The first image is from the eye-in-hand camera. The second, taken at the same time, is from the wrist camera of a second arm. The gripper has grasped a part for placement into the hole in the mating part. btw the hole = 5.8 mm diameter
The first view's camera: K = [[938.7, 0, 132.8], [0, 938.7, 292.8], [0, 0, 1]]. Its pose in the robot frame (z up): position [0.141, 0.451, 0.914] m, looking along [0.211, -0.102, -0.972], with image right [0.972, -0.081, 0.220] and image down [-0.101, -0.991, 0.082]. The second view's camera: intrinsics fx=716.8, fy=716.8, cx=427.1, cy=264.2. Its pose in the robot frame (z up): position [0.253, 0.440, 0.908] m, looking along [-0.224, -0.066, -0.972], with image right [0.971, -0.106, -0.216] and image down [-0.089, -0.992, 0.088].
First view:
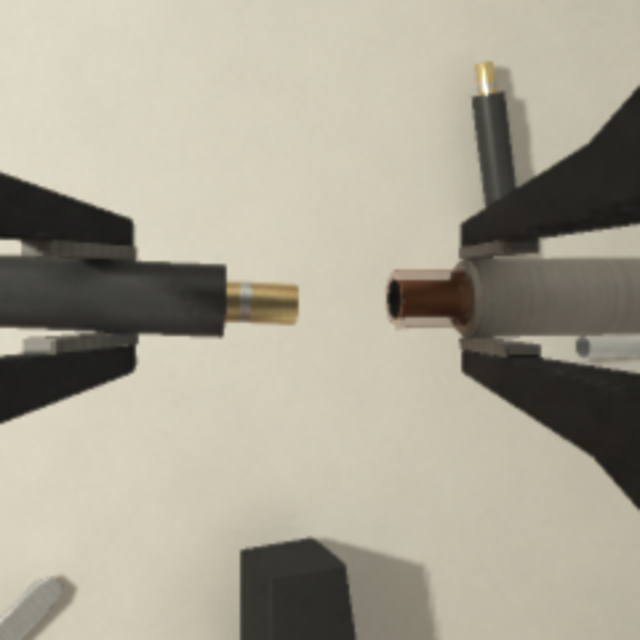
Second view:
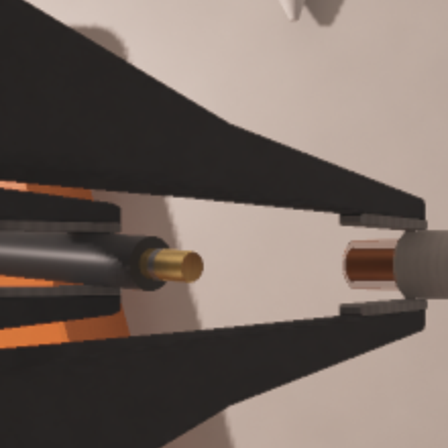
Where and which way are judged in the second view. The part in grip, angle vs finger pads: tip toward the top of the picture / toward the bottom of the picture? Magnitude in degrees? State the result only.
3 degrees down
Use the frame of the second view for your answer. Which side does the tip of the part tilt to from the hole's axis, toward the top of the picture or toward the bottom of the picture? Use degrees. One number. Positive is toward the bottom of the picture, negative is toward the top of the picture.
3
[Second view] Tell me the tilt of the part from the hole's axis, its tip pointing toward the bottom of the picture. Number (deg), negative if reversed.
3
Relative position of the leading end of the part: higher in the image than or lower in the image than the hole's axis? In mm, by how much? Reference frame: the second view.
0.4 mm lower
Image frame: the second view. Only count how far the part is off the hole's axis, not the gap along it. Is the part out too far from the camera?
No
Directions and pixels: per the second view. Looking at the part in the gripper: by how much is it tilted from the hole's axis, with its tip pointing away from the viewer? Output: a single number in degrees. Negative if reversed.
-5
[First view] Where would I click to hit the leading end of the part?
(295, 304)
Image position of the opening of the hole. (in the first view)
(393, 299)
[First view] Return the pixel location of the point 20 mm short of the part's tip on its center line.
(143, 297)
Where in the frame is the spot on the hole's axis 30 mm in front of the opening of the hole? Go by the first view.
(200, 301)
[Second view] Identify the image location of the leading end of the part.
(192, 267)
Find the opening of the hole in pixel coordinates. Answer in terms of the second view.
(353, 264)
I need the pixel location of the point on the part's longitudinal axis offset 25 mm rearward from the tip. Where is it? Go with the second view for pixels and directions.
(91, 258)
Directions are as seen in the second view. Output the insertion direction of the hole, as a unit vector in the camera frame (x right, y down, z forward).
[0.93, 0.00, -0.37]
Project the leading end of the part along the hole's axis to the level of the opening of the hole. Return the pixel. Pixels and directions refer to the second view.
(294, 267)
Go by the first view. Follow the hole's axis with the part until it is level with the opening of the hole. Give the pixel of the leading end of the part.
(445, 302)
